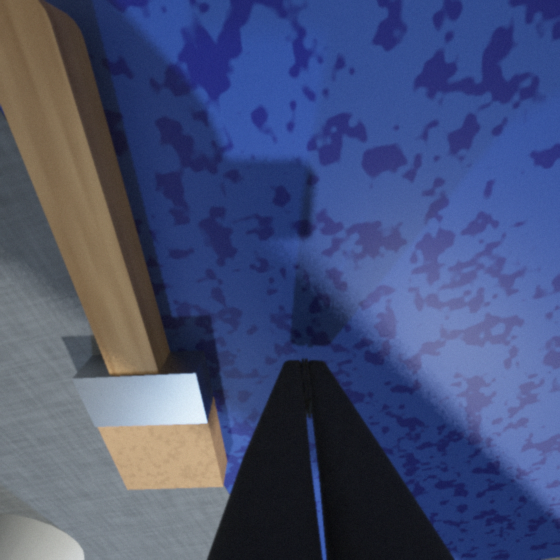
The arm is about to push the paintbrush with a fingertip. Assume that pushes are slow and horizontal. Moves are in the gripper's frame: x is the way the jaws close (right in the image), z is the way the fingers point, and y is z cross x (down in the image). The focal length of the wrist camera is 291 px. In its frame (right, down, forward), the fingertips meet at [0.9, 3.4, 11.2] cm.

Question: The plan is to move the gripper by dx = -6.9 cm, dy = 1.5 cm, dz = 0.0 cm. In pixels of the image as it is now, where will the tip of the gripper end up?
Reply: [132, 395]

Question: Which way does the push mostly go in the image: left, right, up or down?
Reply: left

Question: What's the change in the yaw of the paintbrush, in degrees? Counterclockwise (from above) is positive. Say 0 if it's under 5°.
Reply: -22
